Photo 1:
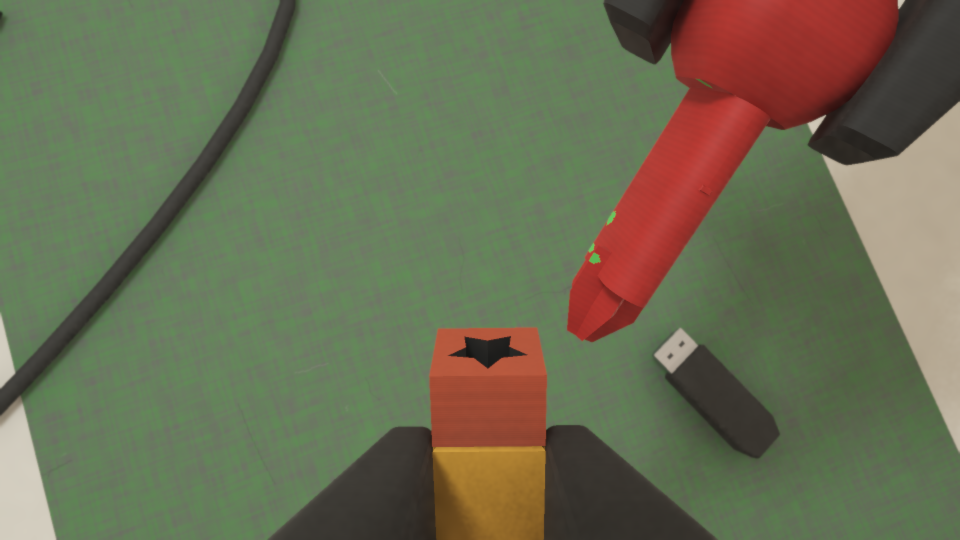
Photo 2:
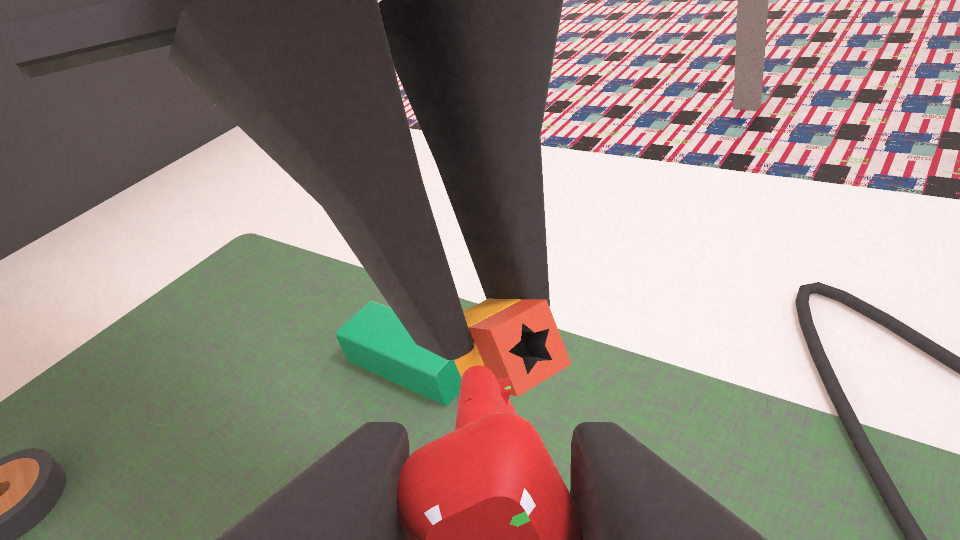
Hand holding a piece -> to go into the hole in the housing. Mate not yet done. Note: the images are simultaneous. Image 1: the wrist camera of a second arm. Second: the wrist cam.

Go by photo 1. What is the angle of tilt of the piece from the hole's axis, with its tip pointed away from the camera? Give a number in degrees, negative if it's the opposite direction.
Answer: -3
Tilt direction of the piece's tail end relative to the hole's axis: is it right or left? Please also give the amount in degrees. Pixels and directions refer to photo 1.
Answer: 29° right
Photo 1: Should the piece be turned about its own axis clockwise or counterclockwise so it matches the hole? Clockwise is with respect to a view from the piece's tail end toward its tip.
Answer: clockwise
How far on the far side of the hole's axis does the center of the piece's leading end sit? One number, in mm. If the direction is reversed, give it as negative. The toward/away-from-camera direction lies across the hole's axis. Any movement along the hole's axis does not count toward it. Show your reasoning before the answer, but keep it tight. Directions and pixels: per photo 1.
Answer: Photo 1: tip at (578, 334), hole at (487, 349)
Photo 2: tip at (489, 386), hole at (532, 347)
Let g be the gap along the axis, d the offset away from photo 1's camera, and s the offset to the right in photo 1
s ≈ 10.7 mm
In photo 1 it looks 1.7 mm out along the axis: 0.91 g + 0.42 d - 0.03 s = 1.7
In photo 2 it looks 7.6 mm across the axis (down is positive): 0.87 d + 0.49 s = 7.6
Solving: g = 1.0 mm, d = 2.7 mm
Final answer: 2.7
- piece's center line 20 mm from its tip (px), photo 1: (672, 188)
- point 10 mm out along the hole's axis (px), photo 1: (486, 268)
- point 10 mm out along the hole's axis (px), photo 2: (563, 352)
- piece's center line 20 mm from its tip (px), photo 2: (489, 436)
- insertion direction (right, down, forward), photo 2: [-0.44, 0.03, 0.90]
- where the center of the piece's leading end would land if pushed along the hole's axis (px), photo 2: (486, 385)
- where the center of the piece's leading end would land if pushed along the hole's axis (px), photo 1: (578, 342)
